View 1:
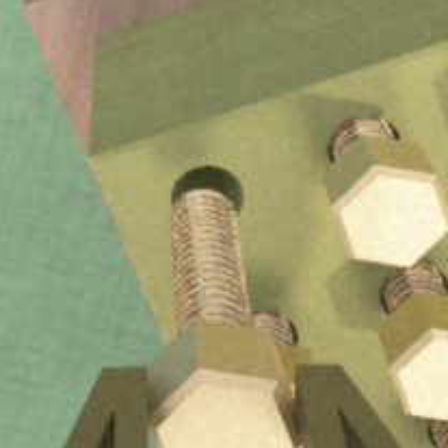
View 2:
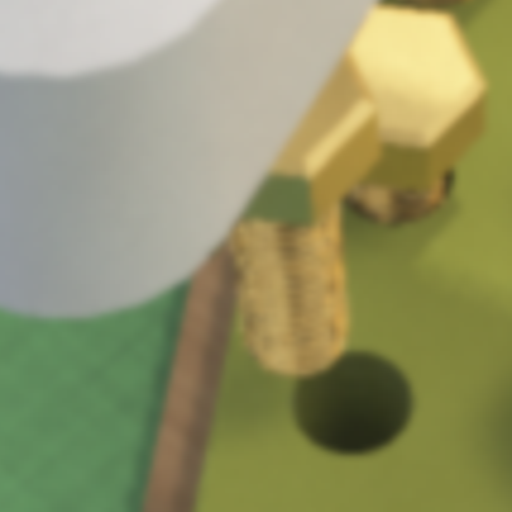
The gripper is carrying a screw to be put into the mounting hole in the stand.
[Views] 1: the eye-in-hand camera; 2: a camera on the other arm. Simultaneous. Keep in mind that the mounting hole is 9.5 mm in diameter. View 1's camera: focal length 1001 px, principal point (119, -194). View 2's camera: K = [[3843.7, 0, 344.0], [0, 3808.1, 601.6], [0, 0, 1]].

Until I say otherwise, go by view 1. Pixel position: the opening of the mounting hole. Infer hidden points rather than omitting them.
(207, 197)
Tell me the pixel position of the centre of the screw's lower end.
(202, 216)
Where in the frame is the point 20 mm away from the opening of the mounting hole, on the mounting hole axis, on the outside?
(221, 310)
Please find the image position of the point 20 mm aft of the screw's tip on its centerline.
(215, 339)
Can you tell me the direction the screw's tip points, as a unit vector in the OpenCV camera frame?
[0.02, -0.22, 0.97]
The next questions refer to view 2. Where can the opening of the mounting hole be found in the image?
(352, 402)
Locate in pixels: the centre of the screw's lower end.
(295, 334)
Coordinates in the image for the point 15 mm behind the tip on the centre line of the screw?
(285, 225)
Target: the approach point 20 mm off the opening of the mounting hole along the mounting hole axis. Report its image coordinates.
(347, 264)
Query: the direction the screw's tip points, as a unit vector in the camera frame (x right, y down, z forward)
[0.04, 0.46, 0.89]
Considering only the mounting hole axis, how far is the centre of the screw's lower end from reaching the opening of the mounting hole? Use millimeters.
9 mm
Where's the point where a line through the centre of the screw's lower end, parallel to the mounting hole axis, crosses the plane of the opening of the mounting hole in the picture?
(299, 394)
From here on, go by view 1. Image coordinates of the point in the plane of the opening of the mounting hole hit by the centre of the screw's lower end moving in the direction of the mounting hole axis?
(197, 171)
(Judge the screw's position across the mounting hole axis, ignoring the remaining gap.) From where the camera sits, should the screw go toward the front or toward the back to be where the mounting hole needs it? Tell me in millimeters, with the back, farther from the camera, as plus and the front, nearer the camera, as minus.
+4 mm
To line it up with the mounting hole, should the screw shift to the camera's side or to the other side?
the other side
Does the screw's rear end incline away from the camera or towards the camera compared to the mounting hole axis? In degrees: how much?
1° towards
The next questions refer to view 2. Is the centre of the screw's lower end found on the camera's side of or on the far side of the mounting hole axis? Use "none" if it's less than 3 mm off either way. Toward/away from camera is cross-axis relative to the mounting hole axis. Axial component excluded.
none
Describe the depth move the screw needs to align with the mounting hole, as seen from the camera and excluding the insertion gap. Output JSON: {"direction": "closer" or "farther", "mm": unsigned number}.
{"direction": "closer", "mm": 1}
